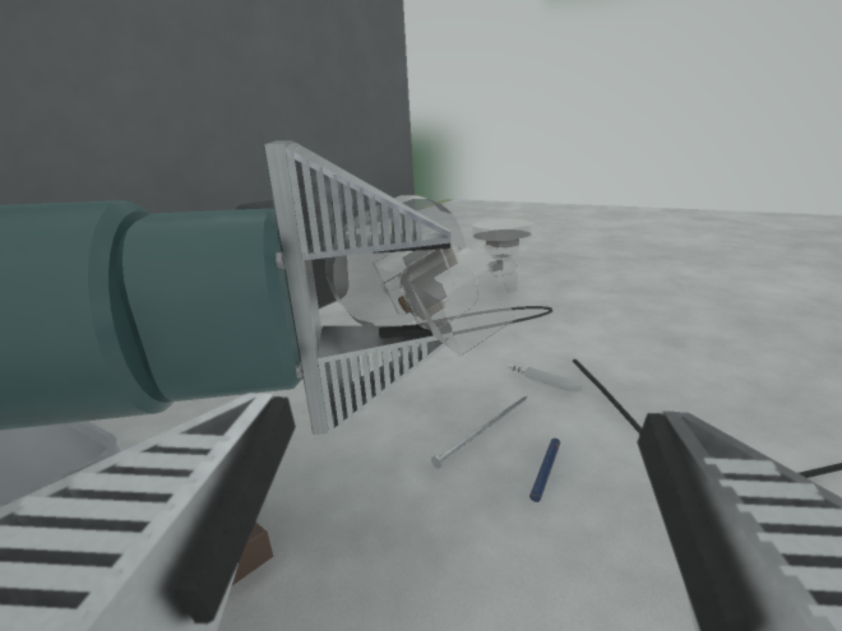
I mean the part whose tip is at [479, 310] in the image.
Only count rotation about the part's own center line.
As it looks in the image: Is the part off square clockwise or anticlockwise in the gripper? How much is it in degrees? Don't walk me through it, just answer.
Anticlockwise, 21 degrees

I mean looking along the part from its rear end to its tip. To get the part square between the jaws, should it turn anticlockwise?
Yes
